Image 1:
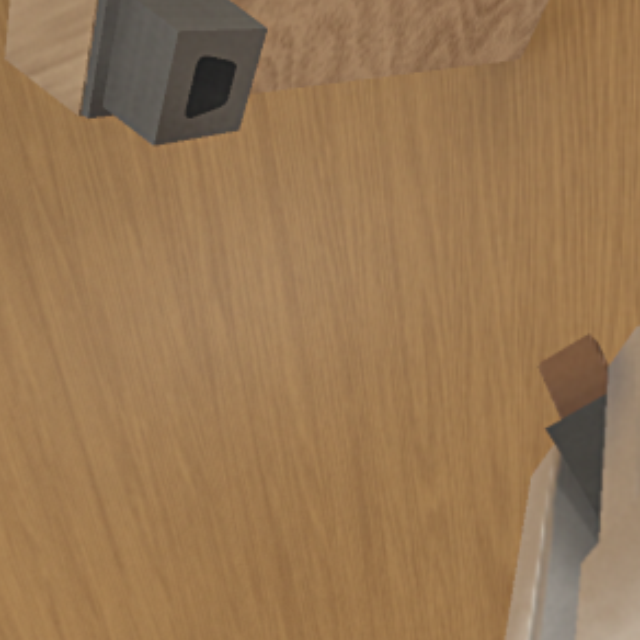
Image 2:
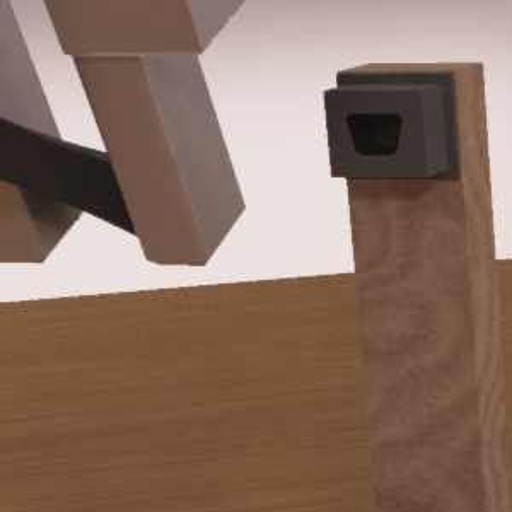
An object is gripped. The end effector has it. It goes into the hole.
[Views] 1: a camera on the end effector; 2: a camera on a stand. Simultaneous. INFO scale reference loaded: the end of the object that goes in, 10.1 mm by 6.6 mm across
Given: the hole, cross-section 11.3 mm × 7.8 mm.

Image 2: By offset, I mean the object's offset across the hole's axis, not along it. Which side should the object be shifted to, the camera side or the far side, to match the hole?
The camera side, 2.8 mm.
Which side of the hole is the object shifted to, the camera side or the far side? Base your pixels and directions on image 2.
The far side, 2.8 mm.
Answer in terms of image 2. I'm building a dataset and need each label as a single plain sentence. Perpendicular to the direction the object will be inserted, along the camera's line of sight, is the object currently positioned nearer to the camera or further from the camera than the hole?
It is positioned further from the camera.
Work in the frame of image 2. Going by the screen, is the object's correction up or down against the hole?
The correction is up on the screen.
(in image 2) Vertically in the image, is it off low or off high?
Low
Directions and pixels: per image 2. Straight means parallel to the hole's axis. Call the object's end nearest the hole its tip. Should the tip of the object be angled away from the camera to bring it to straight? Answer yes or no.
yes
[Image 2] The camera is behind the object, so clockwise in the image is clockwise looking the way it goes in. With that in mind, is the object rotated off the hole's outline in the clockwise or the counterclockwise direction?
It's rotated off in the clockwise direction.
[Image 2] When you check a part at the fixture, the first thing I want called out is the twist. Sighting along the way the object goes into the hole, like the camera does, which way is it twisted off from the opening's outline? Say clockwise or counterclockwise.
clockwise
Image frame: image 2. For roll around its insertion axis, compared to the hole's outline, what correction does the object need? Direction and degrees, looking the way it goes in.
Counterclockwise 19°
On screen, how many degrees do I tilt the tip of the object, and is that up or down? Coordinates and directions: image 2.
28°, up
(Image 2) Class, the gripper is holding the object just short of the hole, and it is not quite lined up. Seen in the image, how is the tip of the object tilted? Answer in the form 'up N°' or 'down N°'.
down 28°
